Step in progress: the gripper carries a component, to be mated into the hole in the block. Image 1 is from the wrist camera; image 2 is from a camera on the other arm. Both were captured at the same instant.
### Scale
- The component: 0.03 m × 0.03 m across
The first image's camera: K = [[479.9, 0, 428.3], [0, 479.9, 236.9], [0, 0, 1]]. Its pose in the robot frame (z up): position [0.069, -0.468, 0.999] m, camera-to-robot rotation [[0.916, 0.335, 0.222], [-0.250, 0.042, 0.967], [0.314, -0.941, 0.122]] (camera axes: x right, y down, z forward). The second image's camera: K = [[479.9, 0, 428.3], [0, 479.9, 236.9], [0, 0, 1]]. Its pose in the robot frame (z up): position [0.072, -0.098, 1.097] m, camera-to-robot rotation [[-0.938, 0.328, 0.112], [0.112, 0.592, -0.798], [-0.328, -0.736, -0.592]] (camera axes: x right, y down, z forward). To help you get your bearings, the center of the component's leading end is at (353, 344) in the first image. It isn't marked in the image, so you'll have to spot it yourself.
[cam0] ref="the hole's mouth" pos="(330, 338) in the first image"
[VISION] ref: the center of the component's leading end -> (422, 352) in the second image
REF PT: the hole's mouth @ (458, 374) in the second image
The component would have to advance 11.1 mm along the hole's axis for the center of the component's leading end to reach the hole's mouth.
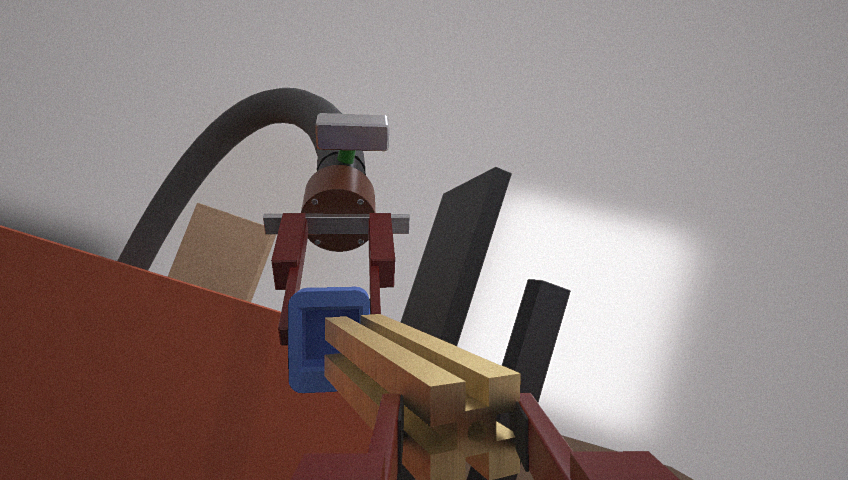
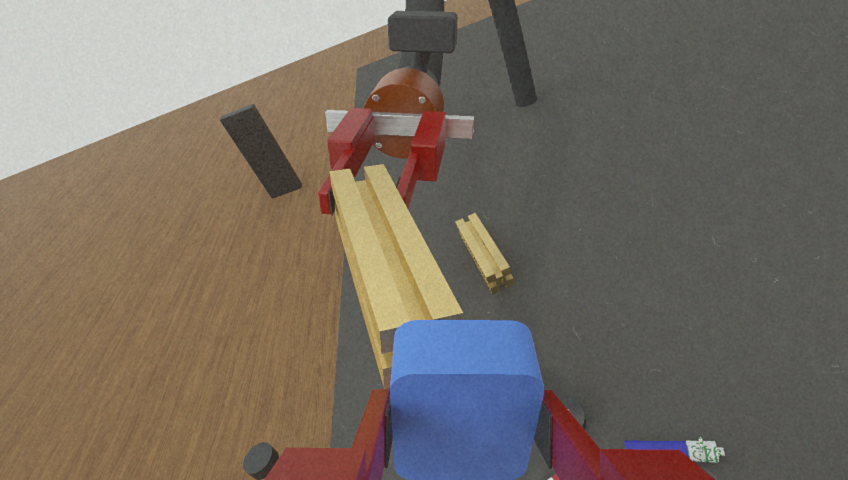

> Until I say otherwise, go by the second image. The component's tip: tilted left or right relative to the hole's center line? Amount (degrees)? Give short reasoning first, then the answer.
Tip at (422, 352)
50 mm back along its center line: (390, 270)
If it were straight, that would be at (423, 266)
The difference has a component of 33.4 px left
At about 2.24 px/mm, that's 33.4 / 2.24 = 14.9 mm
Its back end leans asin(14.9 / 50) = 17° that way, so its tip points right
Answer: Right, 17°
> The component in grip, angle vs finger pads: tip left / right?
Right
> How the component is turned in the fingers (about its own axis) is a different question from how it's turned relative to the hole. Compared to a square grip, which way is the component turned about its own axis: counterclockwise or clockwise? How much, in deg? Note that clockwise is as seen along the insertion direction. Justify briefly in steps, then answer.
Across its tip, its midline runs from (382, 361) to (461, 342)
Square in the fingers, that would run from (382, 361) to (461, 342)
So it's rolled about 0°
Answer: 0°
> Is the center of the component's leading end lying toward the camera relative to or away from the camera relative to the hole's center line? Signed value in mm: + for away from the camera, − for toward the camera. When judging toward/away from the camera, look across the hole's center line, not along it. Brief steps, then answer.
Tip at (422, 352), hole at (458, 374)
Gap along the axis ≈ 11.1 mm
Pushed straight in, it lands at (422, 376)
Its miss has a component of 1.5 px away from the camera
Scale that way ≈ 1.93 px/mm
Offset = 1.5 / 1.93 = 0.8 mm
Answer: 0.8
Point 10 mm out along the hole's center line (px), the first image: (329, 342)
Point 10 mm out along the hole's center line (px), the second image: (456, 352)
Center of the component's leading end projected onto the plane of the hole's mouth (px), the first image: (353, 340)
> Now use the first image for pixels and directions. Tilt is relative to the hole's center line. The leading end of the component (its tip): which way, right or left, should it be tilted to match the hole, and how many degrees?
Right, 17°
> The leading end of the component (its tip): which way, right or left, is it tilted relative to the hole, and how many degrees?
Left, 17°
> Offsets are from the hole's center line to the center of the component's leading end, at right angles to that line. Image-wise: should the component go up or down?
Up
